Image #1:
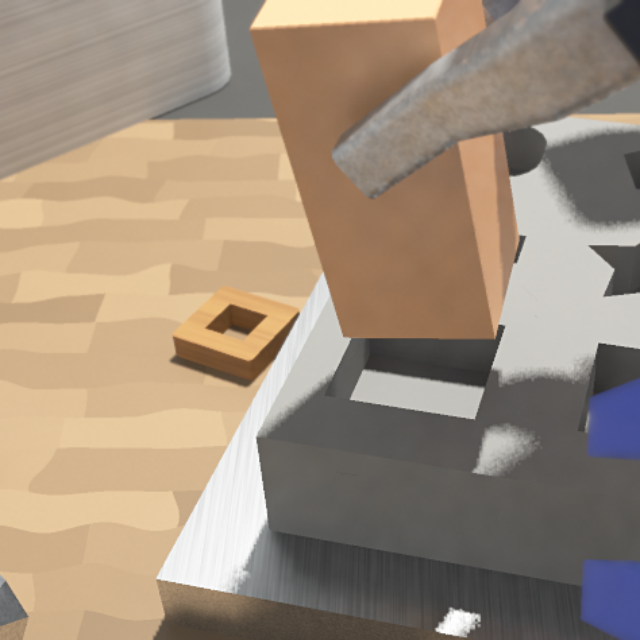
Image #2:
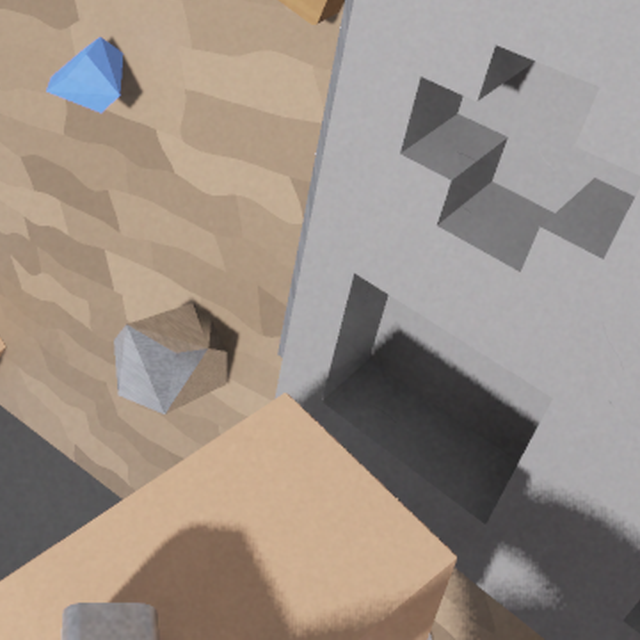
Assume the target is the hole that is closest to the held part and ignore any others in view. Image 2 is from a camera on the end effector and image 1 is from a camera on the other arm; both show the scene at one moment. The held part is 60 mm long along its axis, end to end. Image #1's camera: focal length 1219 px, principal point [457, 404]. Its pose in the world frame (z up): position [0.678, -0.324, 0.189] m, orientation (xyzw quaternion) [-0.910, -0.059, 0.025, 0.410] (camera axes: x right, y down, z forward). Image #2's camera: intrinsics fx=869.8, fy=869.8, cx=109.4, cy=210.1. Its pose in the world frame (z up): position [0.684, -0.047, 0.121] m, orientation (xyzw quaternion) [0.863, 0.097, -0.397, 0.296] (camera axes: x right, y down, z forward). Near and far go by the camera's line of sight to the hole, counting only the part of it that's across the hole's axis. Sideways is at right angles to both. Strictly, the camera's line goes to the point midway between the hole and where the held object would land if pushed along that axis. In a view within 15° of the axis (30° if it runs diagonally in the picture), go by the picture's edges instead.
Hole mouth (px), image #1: [417, 359]
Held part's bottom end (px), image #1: [434, 288]
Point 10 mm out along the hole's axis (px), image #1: [416, 318]
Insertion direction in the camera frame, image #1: [0.00, 0.75, 0.66]
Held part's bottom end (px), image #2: [354, 524]
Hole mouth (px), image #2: [420, 400]
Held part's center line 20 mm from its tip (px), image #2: [233, 616]
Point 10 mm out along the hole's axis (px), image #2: [378, 440]
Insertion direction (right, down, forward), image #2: [0.74, -0.43, 0.51]
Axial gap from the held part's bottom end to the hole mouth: 20.3 mm
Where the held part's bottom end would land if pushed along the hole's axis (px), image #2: [441, 434]
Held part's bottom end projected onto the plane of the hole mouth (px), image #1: [435, 374]
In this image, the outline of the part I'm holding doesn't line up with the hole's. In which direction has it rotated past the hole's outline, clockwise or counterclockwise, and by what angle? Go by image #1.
Counterclockwise, 2°.
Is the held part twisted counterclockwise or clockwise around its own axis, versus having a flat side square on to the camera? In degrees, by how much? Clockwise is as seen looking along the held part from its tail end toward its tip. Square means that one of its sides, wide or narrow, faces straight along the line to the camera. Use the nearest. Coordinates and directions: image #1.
Clockwise, 20°
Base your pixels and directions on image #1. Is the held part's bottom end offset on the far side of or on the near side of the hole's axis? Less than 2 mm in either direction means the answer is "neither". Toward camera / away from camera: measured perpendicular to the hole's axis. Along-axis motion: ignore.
Near side
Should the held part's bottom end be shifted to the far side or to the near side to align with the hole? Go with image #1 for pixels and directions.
Far side
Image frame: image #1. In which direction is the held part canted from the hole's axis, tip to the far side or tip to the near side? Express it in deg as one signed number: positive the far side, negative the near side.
3
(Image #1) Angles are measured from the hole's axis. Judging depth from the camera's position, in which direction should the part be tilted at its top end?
Away from the camera's position
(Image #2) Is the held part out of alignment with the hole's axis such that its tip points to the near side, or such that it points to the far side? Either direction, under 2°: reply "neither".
Near side
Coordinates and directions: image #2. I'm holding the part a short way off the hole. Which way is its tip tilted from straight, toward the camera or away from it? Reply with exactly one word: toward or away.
toward
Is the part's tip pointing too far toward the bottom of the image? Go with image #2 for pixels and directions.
Yes
